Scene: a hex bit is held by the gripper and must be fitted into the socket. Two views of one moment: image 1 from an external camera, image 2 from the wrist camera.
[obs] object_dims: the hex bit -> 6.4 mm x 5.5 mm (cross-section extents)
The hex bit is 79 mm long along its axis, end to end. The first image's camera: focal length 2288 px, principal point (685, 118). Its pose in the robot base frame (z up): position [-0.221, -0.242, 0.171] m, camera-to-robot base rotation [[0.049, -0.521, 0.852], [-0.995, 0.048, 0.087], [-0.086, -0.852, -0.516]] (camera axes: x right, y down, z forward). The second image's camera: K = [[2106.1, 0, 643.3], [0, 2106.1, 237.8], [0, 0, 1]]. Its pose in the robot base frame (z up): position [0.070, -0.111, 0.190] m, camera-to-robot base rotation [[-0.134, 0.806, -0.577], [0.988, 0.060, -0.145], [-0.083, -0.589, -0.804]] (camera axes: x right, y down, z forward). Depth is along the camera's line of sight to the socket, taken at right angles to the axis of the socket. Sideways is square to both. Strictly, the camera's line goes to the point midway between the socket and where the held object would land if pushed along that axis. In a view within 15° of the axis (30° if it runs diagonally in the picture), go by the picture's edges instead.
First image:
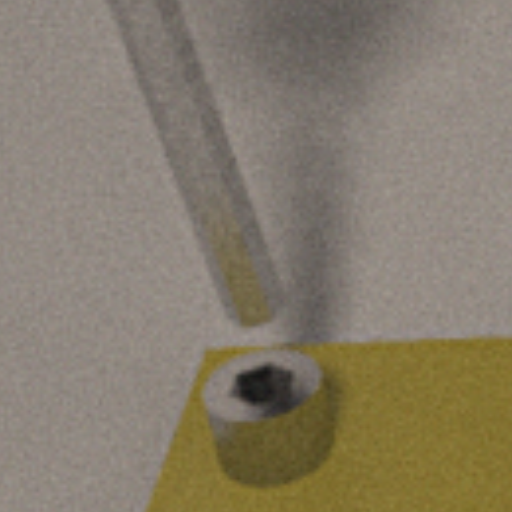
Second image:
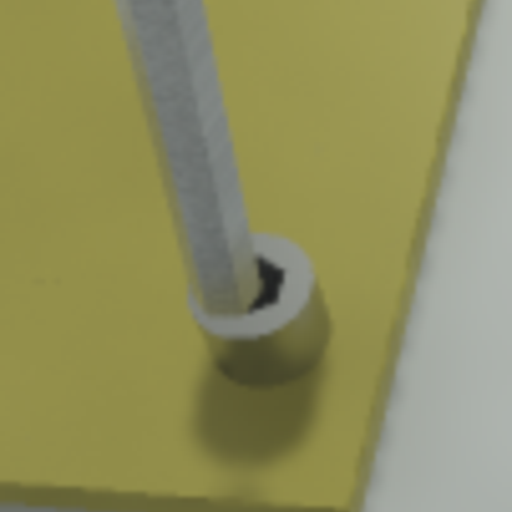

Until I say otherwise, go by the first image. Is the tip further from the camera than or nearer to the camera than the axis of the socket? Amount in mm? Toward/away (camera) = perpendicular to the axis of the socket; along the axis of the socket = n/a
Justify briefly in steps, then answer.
The first image: tip at (258, 313), socket at (261, 384)
The second image: tip at (226, 293), socket at (250, 285)
Let g be the gap along the axis, d the offset away from the first image's camera, and s the offset to the right in the first image
s ≈ 1.3 mm
In the first image it looks 7.1 mm out along the axis: 0.81 g + 0.59 d = 7.1
In the second image it looks 0.1 mm out along the axis: 0.62 g - 0.77 d + 0.17 s = 0.1
Solving: g = 5.5 mm, d = 4.5 mm
=> 4.5 mm further

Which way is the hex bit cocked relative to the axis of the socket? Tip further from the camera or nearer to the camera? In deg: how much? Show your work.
If it were straight, the hex bit would be seen about 56° from end-on
It's seen about 61° from end-on
Its back end leans 61 - 56 = 5° further from the camera, so its tip points nearer to the camera
=> 5° nearer

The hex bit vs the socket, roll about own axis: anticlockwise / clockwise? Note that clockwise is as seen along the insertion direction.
Clockwise

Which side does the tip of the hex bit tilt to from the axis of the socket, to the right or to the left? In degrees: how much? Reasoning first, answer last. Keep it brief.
Tip at (258, 313)
30 mm back along its center line: (165, 61)
If it were straight, that would be at (202, 63)
The difference has a component of 35.9 px to the left
At about 10.52 px/mm, that's 35.9 / 10.52 = 3.4 mm
Its back end leans asin(3.4 / 30) = 7° that way, so its tip points to the right
=> 7° right
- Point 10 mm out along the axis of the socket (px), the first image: (243, 305)
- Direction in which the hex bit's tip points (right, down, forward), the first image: [0.22, 0.86, 0.46]
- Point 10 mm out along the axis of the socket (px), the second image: (224, 222)
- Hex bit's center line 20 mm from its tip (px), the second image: (198, 169)
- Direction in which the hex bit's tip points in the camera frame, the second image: [-0.05, 0.54, 0.84]
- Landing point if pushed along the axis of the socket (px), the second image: (241, 326)
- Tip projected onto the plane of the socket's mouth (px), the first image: (268, 356)

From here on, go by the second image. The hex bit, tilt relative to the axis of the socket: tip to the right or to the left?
Left

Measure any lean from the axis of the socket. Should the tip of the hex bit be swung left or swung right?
It should be swung right.

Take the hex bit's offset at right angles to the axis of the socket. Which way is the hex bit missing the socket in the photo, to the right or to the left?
It's missing it to the left.

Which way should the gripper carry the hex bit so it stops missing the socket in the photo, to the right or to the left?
It should carry it to the right.
